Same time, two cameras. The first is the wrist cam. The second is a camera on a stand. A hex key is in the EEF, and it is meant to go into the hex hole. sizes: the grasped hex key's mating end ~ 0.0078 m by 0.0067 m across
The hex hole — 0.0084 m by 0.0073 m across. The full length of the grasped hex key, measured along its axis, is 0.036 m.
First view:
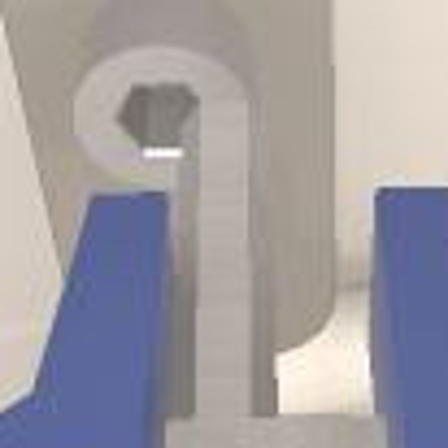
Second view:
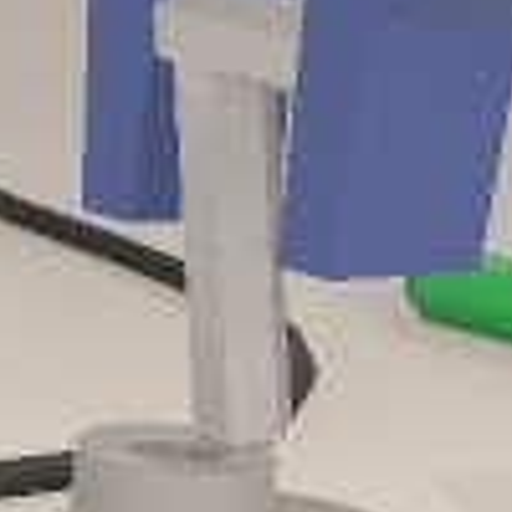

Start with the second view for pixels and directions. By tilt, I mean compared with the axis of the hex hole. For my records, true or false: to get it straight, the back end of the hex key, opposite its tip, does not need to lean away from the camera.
False
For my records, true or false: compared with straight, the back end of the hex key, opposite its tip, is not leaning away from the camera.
True
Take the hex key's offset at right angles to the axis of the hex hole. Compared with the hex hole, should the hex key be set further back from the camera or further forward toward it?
Further back
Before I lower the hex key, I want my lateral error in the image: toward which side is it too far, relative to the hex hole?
The right.
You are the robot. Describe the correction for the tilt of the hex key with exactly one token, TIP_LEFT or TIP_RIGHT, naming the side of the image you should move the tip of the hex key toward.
TIP_LEFT
